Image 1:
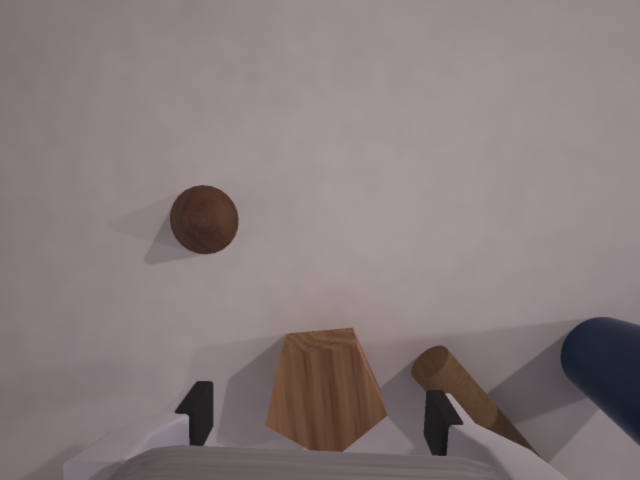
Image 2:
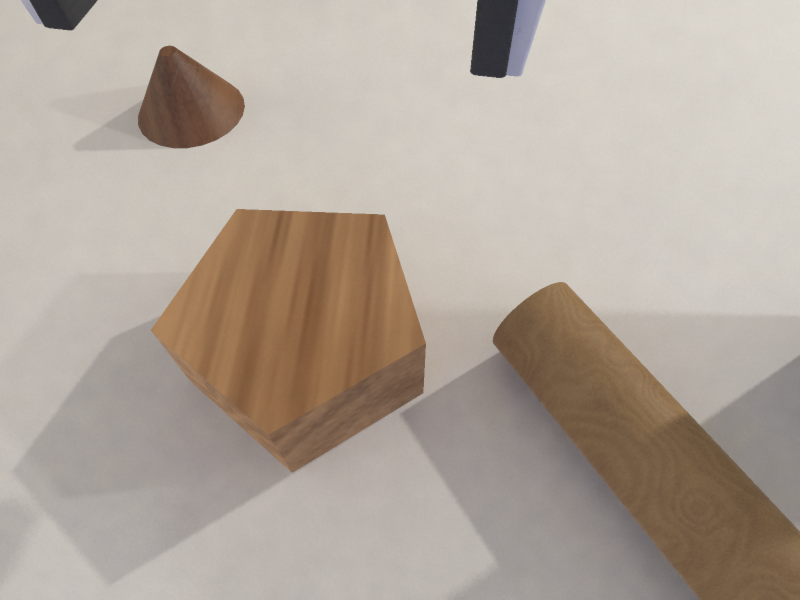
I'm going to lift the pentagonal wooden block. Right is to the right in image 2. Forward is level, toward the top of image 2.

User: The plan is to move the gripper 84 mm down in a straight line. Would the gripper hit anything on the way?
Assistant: No
